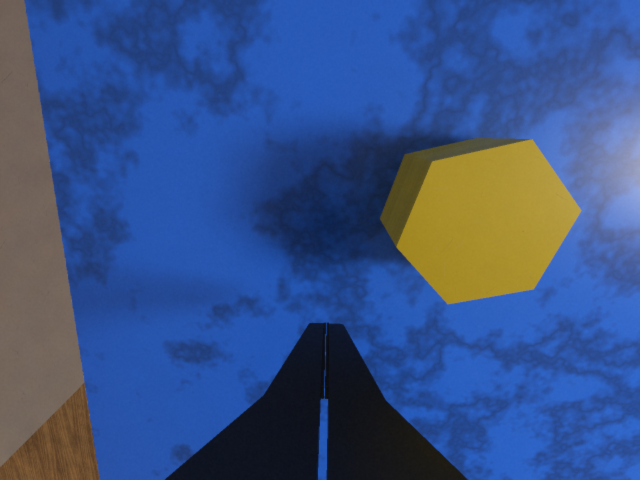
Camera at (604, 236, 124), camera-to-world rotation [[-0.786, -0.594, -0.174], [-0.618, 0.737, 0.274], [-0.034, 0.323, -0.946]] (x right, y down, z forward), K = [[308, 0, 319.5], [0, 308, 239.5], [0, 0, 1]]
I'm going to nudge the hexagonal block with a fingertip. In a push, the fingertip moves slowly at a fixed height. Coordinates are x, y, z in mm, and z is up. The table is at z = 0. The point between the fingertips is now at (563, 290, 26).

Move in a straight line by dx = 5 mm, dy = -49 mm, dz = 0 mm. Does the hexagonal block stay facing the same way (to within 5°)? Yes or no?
No

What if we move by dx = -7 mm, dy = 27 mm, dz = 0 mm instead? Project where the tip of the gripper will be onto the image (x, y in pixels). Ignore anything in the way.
(297, 381)
